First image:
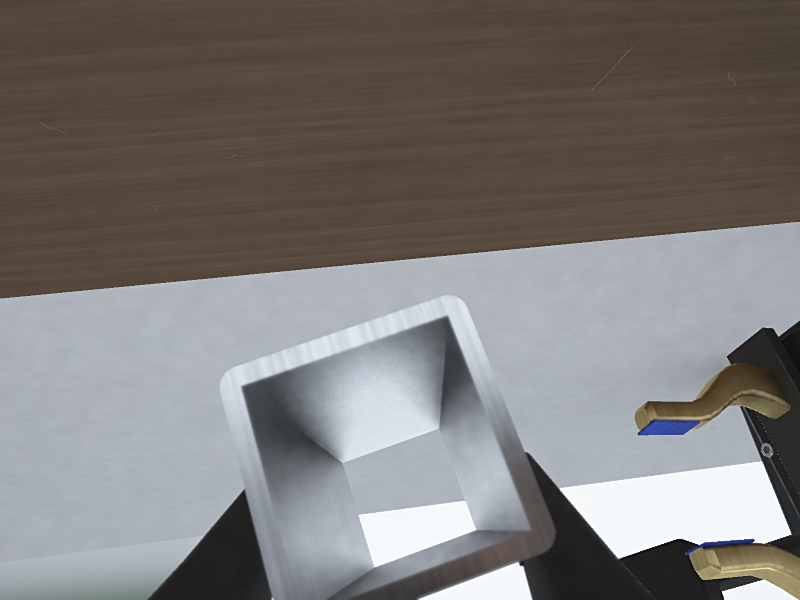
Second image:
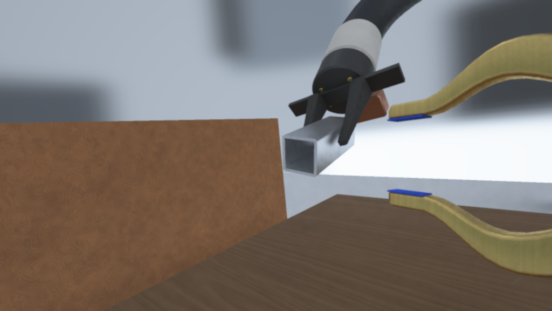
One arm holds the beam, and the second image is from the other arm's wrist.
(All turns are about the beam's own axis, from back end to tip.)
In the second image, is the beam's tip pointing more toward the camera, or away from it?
Toward
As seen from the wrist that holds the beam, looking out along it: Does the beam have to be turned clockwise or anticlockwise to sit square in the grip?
Clockwise
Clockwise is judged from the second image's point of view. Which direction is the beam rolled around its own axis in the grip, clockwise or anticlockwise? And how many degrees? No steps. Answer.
Clockwise, 19.0°
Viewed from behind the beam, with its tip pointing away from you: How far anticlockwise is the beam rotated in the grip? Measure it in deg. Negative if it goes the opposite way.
19.0
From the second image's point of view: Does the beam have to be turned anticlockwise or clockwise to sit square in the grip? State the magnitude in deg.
Anticlockwise, 19.0°
